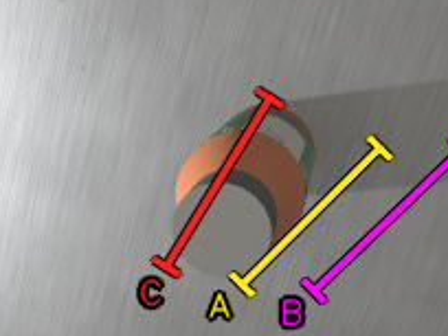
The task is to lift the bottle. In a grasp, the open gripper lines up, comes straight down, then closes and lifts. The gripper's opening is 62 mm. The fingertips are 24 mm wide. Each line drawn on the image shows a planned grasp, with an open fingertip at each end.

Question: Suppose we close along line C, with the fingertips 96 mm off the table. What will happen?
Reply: It's held firmly, and lifts cleanly.
